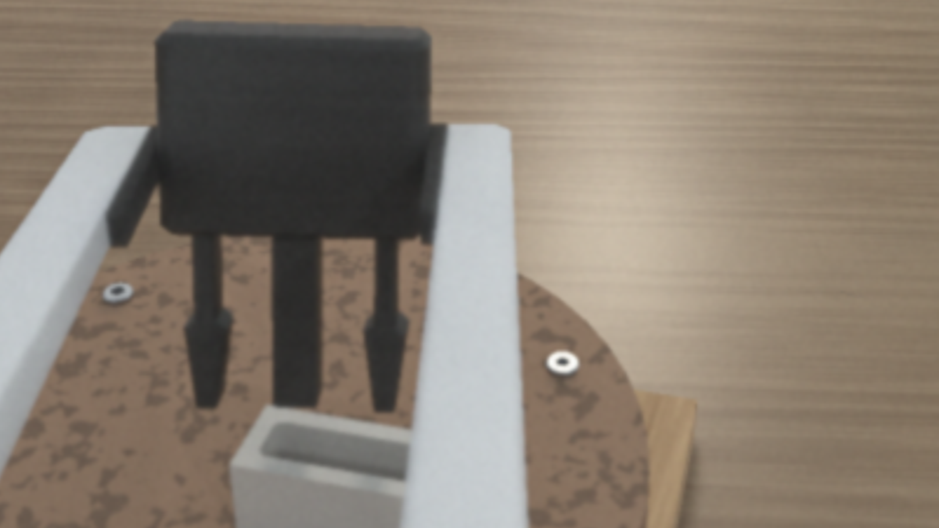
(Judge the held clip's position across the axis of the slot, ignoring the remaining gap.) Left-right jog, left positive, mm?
-7.7 mm
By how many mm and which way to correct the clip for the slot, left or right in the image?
7.7 mm right
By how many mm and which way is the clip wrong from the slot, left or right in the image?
7.7 mm left
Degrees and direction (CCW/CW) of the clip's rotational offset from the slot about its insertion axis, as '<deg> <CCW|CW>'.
14 CCW
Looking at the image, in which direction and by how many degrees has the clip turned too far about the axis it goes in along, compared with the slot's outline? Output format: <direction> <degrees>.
counterclockwise 14
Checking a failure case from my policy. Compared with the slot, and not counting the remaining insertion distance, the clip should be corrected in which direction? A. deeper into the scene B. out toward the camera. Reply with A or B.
B
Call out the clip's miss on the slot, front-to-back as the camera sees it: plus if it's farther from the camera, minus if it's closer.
+5.8 mm
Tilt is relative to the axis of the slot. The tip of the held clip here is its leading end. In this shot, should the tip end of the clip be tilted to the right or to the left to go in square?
It should be tilted to the right.
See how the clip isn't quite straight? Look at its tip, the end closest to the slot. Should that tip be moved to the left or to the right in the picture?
Right
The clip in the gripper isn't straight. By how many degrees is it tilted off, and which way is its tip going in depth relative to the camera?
11°, tip toward the camera
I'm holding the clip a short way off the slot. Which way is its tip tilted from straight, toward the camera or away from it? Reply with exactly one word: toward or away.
toward
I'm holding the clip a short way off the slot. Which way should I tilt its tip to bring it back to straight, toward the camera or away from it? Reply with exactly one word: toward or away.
away
